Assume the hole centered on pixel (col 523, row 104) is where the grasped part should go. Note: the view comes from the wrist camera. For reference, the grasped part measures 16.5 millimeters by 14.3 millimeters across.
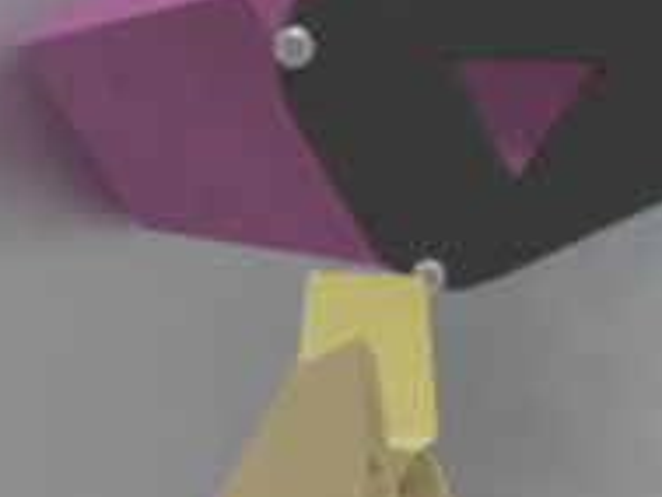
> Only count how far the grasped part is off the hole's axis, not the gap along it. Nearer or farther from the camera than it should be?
farther
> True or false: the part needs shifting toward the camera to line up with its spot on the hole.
True
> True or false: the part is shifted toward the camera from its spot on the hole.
False
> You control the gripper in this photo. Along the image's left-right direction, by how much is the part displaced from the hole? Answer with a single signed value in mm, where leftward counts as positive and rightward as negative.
+23 mm
